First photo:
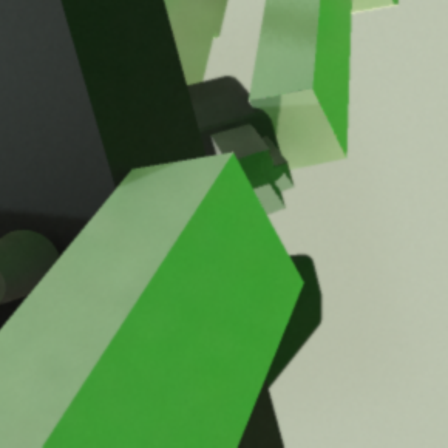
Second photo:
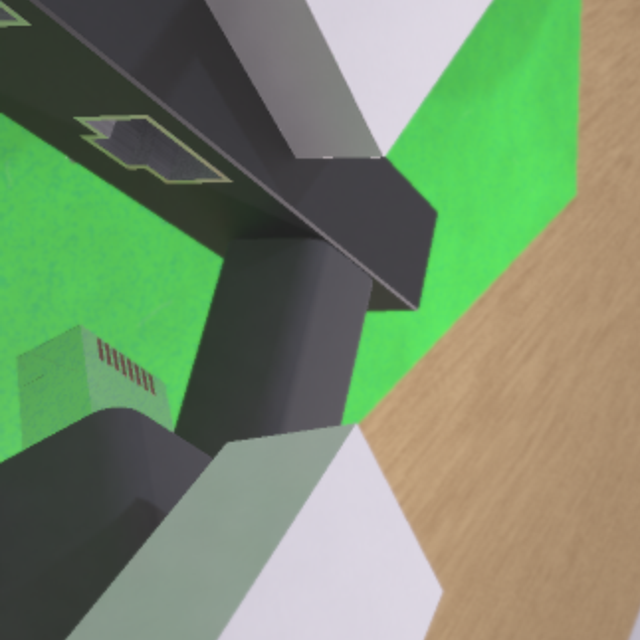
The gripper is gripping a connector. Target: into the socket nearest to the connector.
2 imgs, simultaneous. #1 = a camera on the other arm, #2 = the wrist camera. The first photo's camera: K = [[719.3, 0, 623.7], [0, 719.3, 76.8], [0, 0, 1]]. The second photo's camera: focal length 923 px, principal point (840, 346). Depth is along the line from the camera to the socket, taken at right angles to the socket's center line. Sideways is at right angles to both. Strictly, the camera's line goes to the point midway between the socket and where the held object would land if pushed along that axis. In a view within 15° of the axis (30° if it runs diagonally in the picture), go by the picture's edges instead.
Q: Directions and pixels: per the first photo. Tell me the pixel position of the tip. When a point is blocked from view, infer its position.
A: (257, 186)
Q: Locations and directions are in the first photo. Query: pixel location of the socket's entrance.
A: (132, 208)
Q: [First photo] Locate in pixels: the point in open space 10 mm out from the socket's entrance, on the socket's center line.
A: (176, 186)
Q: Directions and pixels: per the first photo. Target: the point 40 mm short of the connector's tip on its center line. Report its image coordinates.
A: (214, 118)
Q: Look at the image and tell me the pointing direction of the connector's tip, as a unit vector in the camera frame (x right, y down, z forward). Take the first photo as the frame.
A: [0.61, 0.24, -0.75]
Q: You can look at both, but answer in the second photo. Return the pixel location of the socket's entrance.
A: (157, 151)
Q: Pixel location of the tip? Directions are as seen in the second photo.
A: (94, 369)
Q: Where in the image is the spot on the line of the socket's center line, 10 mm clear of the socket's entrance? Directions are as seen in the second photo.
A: (131, 229)
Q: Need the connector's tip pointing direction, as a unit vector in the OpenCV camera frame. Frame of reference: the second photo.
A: [-0.53, -0.65, 0.55]
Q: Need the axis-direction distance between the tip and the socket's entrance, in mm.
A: 24.1 mm
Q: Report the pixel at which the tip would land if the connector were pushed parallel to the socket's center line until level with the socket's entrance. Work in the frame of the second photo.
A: (158, 177)
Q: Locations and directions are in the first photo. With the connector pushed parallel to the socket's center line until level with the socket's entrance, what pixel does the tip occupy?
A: (172, 239)
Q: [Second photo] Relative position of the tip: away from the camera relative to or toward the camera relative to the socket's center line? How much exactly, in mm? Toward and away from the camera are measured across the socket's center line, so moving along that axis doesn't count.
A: away, 6.6 mm
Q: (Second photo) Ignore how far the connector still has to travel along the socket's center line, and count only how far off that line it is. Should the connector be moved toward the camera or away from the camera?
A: toward the camera
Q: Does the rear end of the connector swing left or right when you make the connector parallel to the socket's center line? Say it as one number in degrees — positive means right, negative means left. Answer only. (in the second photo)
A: -13
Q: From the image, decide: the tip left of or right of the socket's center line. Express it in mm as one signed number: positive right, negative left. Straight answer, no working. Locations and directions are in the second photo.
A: 0.8
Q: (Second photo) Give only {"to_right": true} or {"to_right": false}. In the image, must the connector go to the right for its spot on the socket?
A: {"to_right": false}
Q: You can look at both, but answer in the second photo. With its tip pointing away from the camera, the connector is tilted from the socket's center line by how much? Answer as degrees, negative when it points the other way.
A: 35
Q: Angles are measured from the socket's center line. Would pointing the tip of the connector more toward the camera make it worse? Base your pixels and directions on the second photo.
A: No
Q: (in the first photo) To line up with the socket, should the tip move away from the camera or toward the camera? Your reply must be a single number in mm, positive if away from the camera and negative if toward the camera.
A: 2.2
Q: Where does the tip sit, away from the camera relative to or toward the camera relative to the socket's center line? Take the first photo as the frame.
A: toward
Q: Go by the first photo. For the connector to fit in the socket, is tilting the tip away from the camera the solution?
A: Yes
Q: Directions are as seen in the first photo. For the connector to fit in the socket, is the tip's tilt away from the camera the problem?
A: No
